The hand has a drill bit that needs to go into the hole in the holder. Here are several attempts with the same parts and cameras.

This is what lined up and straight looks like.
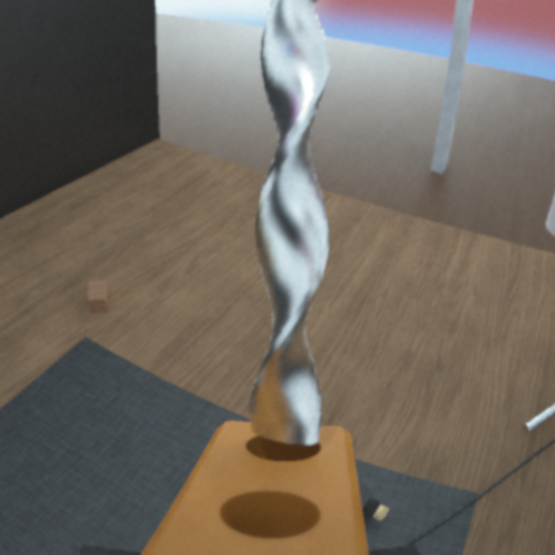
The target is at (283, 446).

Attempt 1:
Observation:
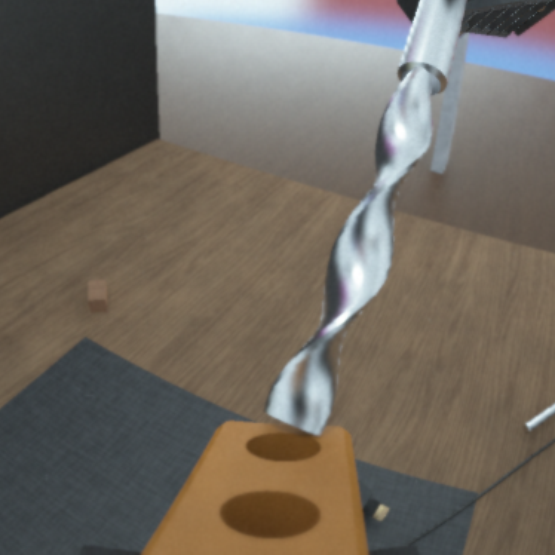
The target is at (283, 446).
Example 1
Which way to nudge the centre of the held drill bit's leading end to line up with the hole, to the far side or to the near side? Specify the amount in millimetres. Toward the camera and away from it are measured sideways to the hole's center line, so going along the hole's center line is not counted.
4.8 mm to the near side
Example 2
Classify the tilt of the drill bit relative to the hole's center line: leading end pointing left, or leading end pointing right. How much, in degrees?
21° left
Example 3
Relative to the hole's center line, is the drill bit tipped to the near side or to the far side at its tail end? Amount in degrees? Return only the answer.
16° to the far side

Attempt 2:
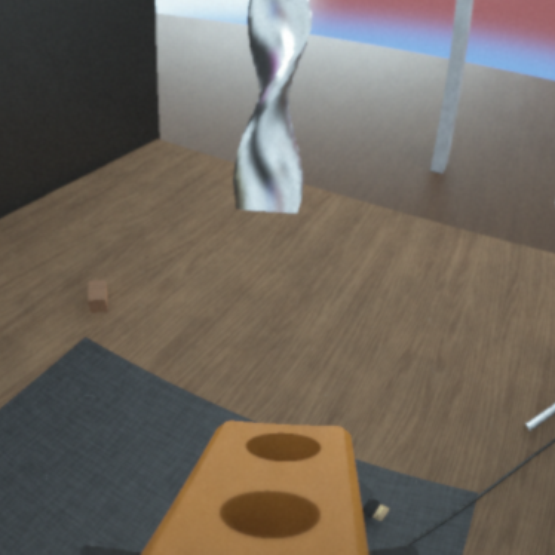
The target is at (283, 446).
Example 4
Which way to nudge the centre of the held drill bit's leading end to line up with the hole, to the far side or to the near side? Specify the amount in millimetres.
3.0 mm to the near side
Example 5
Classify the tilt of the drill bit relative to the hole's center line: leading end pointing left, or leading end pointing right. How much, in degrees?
3° left
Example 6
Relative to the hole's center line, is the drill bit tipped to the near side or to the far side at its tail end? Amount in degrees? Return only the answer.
2° to the near side

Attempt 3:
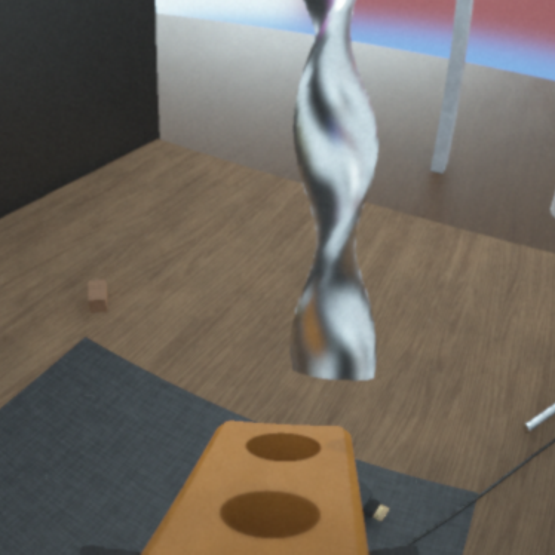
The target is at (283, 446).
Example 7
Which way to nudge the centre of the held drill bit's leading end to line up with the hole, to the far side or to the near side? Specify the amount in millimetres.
8.1 mm to the far side
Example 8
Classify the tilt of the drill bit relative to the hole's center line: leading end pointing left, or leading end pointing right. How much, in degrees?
1° right
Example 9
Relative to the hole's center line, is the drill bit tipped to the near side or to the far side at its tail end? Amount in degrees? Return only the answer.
1° to the near side

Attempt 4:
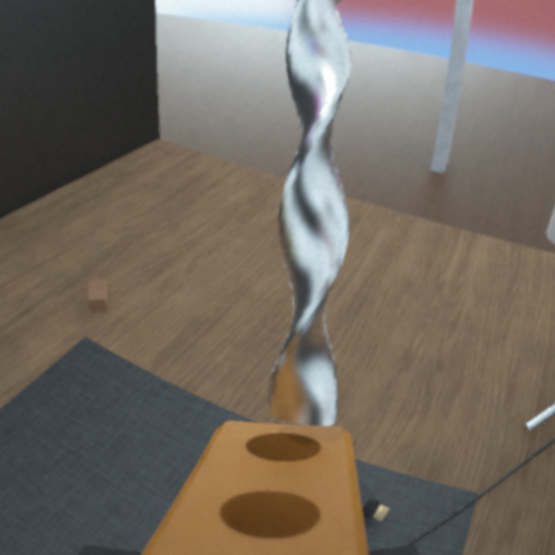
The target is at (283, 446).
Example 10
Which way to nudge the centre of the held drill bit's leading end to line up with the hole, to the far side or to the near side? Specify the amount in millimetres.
2.5 mm to the near side
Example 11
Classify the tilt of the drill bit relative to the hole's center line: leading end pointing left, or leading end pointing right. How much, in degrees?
1° left
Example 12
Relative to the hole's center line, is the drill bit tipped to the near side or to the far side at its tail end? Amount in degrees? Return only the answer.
1° to the far side

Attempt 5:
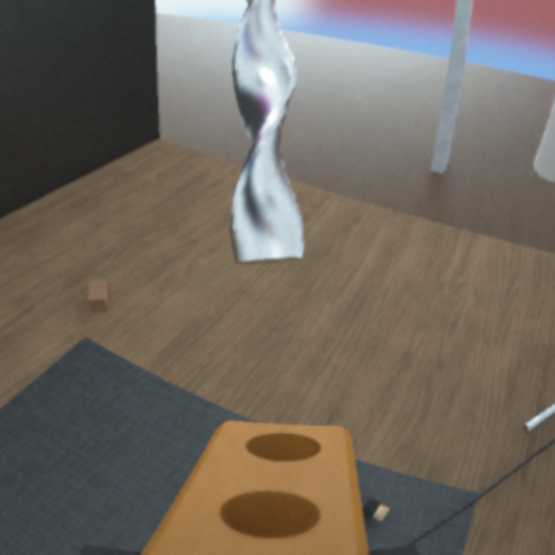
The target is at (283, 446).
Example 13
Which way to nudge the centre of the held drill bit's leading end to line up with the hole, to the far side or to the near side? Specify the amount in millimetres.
0.3 mm to the far side
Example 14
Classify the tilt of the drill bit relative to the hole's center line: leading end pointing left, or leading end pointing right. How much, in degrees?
3° right
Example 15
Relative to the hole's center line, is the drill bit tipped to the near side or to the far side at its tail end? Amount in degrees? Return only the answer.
12° to the far side
